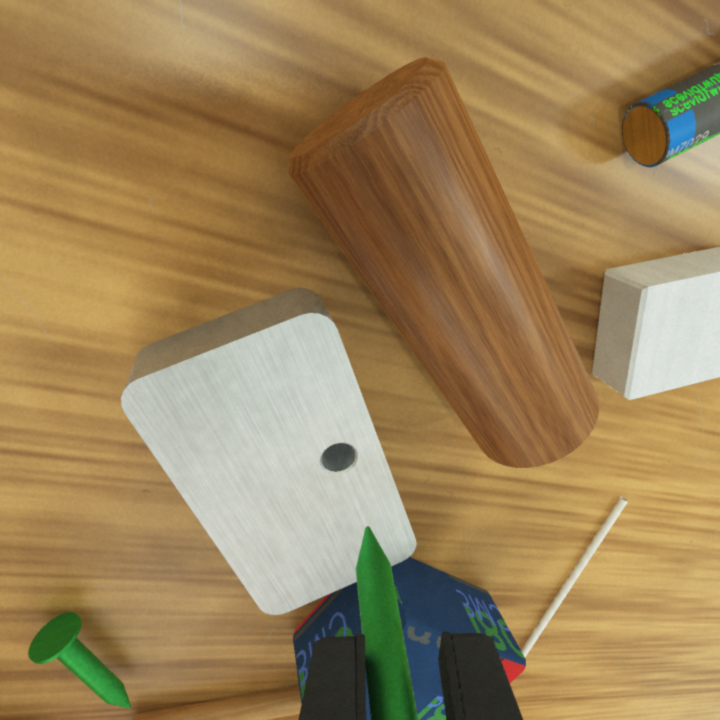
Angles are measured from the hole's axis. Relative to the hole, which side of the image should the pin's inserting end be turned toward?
Left
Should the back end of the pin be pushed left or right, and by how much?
Right, 8.6°
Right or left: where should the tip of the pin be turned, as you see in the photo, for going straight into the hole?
left
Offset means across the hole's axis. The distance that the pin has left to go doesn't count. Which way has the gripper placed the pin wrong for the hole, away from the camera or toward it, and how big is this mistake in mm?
Toward the camera, 4.1 mm.
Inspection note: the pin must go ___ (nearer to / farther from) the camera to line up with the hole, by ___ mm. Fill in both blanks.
Farther from, 4.1 mm
